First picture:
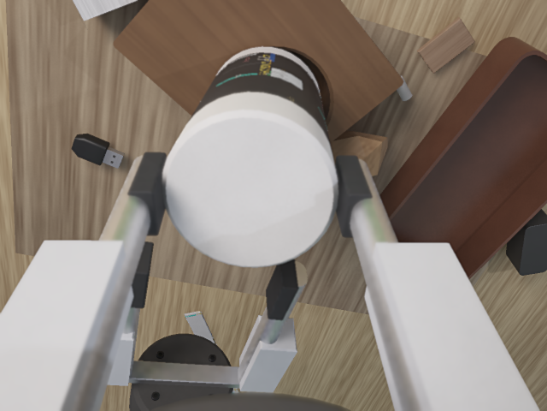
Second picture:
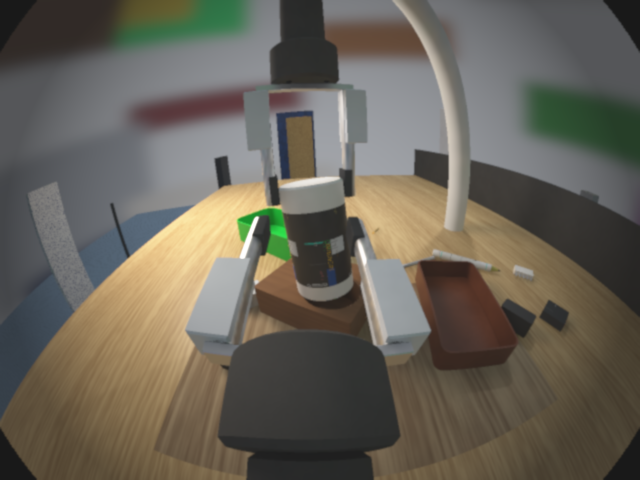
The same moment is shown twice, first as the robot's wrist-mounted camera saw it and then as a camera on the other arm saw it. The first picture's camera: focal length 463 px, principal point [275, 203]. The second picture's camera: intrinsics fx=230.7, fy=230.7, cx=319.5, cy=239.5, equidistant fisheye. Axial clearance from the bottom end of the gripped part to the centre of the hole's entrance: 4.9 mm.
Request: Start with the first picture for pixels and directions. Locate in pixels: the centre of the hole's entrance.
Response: [275, 105]
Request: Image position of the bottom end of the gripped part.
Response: [265, 103]
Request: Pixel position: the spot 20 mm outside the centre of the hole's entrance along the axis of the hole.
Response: [277, 119]
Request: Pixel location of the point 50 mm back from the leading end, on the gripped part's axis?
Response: [260, 132]
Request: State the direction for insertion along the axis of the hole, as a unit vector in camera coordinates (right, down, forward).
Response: [-0.04, -0.56, 0.83]
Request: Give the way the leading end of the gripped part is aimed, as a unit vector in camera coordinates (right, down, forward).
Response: [0.03, -0.48, 0.88]
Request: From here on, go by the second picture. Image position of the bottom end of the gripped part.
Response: [325, 285]
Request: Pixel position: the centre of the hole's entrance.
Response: [331, 289]
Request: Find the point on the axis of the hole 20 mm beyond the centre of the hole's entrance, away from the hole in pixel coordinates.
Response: [331, 275]
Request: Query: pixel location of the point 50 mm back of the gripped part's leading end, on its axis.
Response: [319, 246]
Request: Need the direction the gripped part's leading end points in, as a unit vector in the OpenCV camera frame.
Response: [0.14, 0.93, 0.35]
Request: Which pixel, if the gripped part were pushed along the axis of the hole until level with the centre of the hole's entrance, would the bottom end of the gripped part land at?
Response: [325, 288]
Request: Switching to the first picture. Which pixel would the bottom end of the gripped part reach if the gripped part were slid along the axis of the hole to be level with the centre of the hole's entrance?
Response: [265, 100]
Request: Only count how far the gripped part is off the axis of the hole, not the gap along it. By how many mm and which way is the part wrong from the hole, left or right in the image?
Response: 6.0 mm left
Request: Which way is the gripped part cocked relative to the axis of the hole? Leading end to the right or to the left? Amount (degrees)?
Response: Right, 3°
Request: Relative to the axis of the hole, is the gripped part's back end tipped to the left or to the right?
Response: Left
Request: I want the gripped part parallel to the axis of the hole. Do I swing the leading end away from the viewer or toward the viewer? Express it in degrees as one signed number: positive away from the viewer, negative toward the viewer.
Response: -6
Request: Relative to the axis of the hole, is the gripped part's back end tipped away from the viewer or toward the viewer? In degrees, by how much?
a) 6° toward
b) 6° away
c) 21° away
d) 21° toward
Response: a
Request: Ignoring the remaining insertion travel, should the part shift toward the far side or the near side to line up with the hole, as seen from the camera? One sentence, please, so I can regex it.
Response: It should shift toward the far side.
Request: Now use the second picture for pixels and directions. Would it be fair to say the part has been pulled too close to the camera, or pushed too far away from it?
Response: pushed
